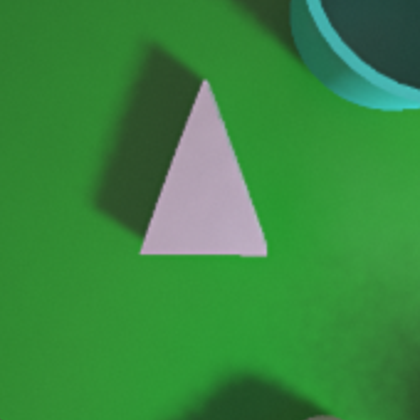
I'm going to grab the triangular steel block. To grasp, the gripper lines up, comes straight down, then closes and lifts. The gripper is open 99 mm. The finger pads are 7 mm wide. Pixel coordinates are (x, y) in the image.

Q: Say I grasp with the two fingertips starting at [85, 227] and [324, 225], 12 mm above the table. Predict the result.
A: It's held firmly, and lifts cleanly.
